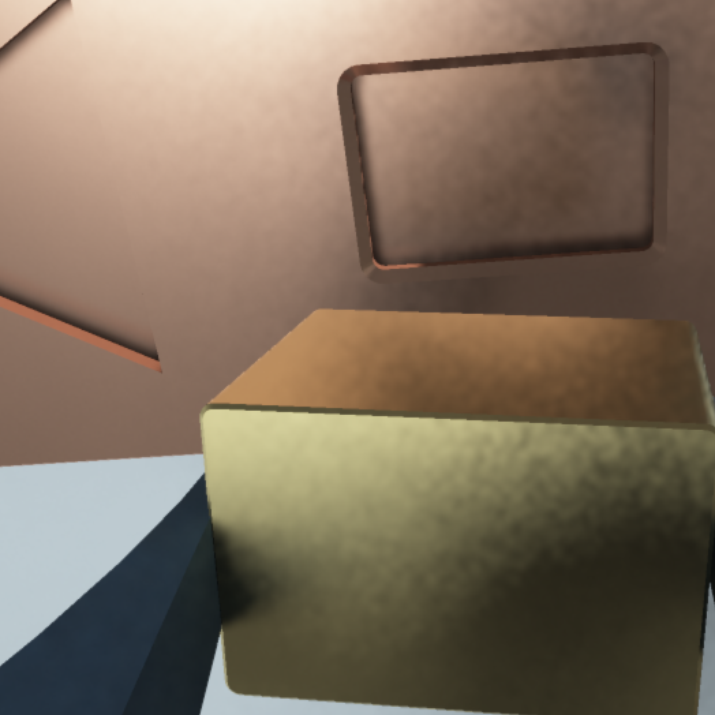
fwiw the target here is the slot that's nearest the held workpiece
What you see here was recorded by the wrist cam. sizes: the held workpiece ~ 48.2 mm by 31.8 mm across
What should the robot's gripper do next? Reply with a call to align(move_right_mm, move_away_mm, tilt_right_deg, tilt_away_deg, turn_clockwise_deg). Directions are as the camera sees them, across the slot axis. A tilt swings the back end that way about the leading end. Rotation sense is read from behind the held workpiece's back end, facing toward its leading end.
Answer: align(3.1, -17.9, 6, 10, -4)
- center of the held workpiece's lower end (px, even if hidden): (498, 435)
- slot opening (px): (507, 169)
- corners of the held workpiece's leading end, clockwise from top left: (313, 311), (693, 323), (675, 554), (325, 534)
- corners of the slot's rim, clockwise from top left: (347, 78), (656, 54), (654, 253), (372, 273)
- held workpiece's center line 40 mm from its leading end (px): (454, 572)
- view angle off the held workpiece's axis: 20°
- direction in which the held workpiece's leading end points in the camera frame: [0.13, -0.37, 0.92]
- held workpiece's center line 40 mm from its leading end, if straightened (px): (503, 630)
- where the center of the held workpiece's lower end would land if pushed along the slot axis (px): (494, 273)
